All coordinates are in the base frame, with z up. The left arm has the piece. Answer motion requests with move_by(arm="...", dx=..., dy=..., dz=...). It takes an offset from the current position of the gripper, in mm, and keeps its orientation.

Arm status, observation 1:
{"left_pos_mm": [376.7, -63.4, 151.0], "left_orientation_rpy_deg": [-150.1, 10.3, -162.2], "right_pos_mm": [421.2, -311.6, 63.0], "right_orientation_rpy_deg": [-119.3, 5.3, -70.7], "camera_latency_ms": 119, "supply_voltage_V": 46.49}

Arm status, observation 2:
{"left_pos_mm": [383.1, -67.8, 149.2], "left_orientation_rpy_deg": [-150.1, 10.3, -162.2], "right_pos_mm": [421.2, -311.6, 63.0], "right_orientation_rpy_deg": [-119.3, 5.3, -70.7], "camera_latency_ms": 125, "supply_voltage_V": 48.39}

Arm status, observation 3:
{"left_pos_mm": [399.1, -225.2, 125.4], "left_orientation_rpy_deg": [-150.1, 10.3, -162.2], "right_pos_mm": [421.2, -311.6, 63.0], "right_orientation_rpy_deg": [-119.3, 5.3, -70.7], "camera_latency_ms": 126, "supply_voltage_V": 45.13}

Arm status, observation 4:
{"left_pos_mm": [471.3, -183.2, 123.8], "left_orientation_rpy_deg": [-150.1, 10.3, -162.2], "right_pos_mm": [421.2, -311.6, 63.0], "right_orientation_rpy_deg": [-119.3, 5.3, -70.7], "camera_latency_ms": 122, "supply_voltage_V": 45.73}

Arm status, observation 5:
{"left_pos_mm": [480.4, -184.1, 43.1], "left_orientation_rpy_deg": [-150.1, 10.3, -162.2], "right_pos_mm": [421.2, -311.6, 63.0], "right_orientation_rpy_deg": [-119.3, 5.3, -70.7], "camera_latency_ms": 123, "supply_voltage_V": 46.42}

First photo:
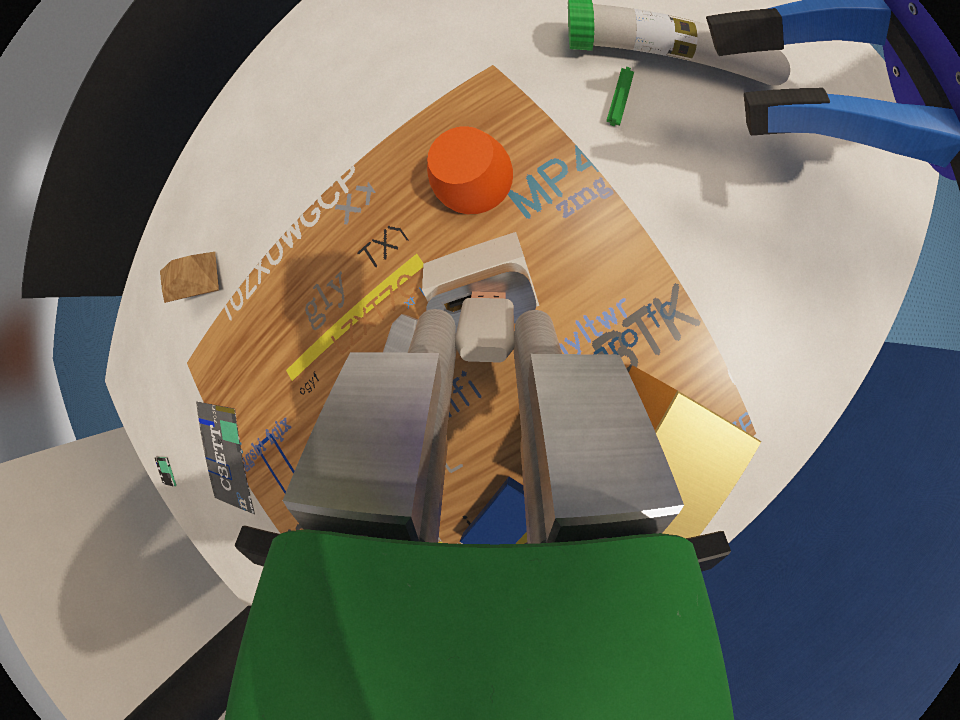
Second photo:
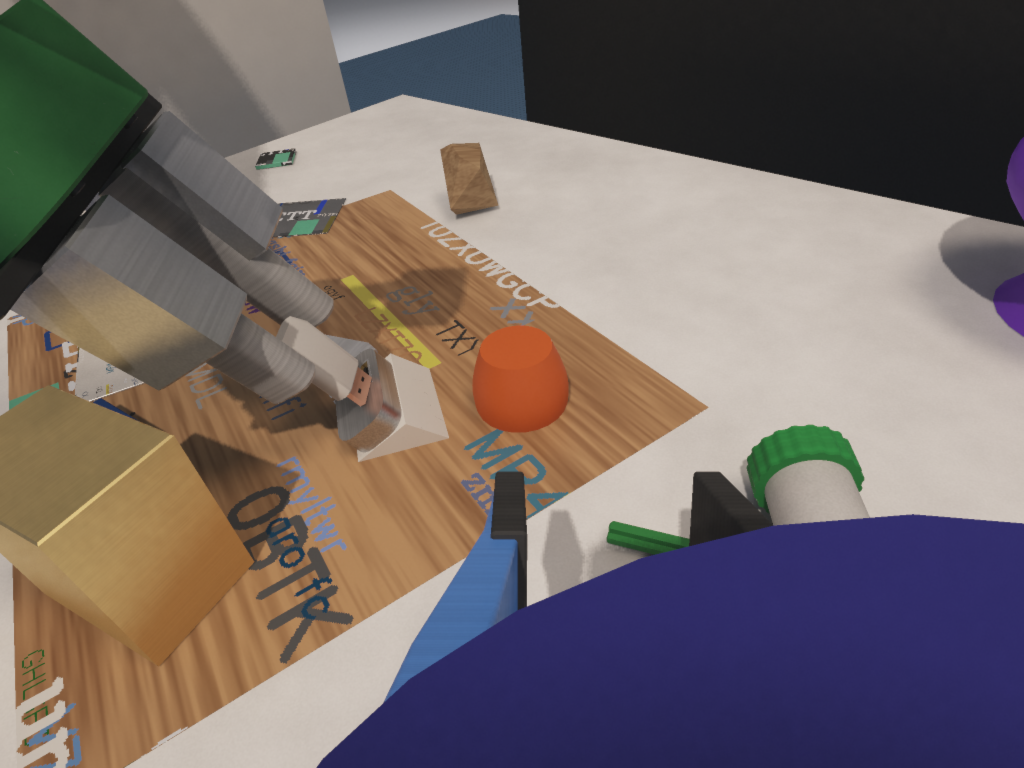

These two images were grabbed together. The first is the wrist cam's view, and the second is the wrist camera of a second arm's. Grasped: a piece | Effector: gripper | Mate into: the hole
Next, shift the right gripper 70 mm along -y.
move_by(arm="right", dx=0.0, dy=-70.0, dz=0.0)

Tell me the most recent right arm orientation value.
[-119.3, 5.3, -70.7]
